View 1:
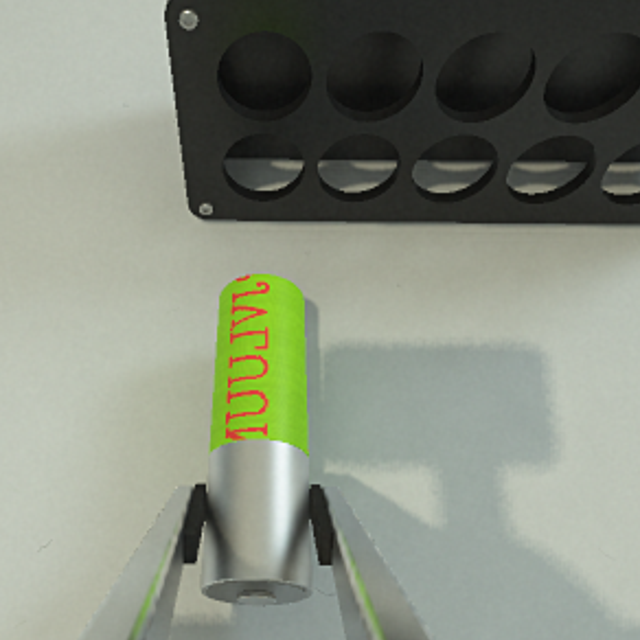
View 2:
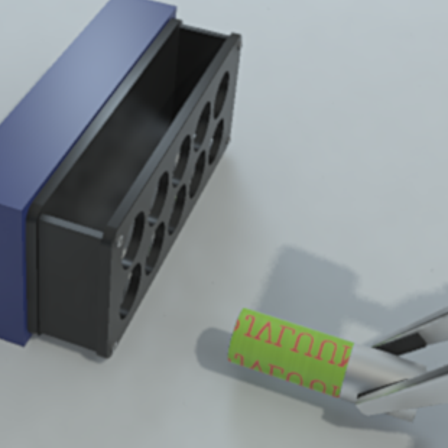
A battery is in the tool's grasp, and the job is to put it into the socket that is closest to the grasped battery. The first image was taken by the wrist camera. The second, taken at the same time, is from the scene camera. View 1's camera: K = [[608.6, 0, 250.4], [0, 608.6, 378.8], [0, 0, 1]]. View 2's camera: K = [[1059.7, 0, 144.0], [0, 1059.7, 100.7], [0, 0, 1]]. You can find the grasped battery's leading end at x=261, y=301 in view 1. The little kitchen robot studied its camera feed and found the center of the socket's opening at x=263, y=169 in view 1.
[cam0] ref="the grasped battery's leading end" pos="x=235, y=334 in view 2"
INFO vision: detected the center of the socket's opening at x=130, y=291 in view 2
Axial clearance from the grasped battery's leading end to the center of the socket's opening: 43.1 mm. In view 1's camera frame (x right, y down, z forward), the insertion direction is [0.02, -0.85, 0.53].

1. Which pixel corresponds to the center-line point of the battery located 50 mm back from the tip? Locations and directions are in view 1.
x=258, y=492
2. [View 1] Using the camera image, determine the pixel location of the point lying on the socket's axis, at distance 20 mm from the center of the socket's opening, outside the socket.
x=262, y=220
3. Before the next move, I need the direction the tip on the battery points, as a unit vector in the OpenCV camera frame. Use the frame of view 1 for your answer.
[0.02, -0.85, 0.53]
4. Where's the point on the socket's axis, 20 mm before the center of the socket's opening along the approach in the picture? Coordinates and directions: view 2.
x=179, y=306
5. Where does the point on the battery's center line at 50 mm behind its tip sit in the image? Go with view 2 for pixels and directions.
x=365, y=376
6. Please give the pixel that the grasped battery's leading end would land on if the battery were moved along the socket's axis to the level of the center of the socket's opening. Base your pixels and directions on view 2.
x=130, y=299
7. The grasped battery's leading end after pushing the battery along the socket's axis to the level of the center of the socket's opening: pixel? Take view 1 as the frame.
x=263, y=183
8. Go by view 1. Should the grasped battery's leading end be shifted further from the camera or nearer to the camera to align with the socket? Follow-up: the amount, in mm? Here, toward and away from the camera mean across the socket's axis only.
nearer, 4.9 mm
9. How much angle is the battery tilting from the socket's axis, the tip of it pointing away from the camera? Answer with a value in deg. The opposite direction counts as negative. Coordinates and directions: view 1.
0
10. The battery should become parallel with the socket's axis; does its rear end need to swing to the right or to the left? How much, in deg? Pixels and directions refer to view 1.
0°
